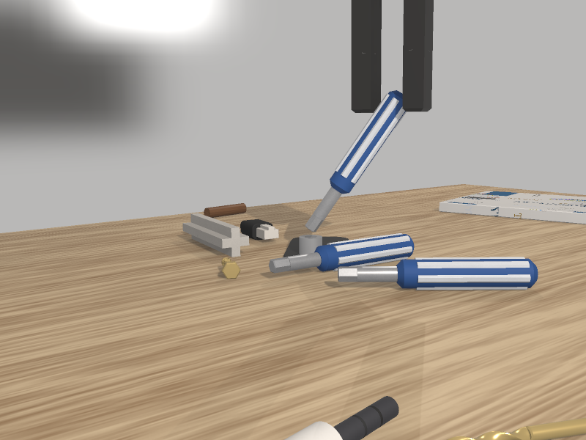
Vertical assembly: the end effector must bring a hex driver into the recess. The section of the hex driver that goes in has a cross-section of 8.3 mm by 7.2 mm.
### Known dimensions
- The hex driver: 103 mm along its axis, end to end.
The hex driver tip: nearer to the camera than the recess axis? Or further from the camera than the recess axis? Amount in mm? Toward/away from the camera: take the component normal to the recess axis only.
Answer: Hard to tell from this view: somewhere between 14 mm nearer and 1 mm further. I'd look again from closer, or from another side.

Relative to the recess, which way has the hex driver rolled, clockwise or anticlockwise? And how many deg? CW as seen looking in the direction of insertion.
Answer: Unclear from this view: somewhere between 38° clockwise and 1° clockwise. I'd look again from closer, or from another side.

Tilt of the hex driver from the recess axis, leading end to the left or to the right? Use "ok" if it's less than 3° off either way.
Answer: left

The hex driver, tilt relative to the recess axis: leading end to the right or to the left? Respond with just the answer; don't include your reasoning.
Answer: left

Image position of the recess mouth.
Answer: (310, 236)

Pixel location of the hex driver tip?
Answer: (309, 229)

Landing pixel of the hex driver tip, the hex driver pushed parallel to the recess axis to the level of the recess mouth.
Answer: (310, 238)
